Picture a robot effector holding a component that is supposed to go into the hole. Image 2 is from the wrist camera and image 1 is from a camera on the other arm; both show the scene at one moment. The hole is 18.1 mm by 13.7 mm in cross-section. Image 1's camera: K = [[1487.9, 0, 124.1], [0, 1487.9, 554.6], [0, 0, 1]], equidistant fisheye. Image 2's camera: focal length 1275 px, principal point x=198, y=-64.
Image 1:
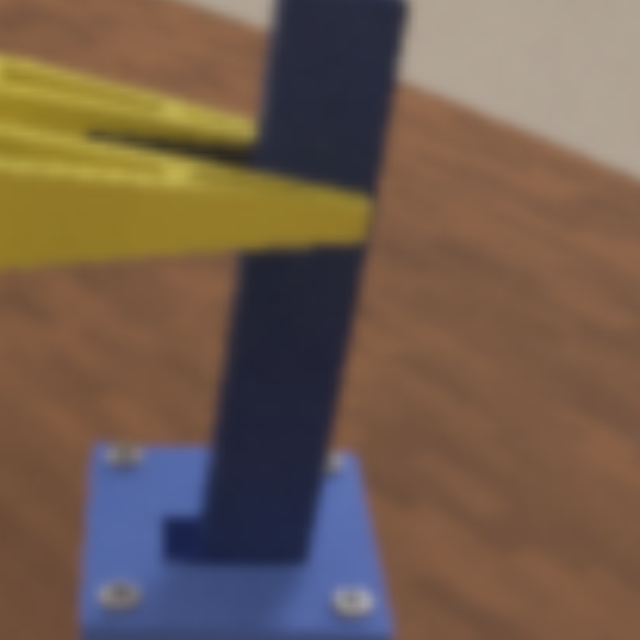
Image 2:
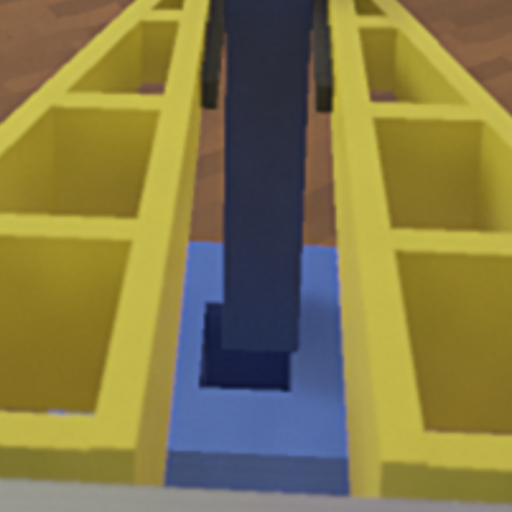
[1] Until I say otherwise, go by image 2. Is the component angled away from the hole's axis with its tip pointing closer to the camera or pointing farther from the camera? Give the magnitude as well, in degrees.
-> closer, 4 degrees
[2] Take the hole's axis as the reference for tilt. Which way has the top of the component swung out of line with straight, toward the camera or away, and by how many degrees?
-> Away from the camera, 4°
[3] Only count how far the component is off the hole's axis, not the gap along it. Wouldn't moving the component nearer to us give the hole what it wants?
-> Yes
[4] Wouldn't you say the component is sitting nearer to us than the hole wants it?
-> No
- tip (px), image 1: x=251, y=544
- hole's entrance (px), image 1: x=221, y=539
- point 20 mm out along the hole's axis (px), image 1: x=229, y=423
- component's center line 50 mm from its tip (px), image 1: x=303, y=235
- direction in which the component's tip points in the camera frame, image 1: [-0.10, 0.83, 0.56]
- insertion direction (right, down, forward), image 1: [-0.02, 0.83, 0.55]
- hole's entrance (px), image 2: x=246, y=345
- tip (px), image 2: x=260, y=321
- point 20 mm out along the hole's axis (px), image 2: x=247, y=241
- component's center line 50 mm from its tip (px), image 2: x=268, y=33
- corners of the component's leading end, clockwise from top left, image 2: x=232, y=292, x=290, y=294, x=290, y=352, x=229, y=349
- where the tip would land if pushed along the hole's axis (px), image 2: x=260, y=324
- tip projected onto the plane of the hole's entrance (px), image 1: x=251, y=548
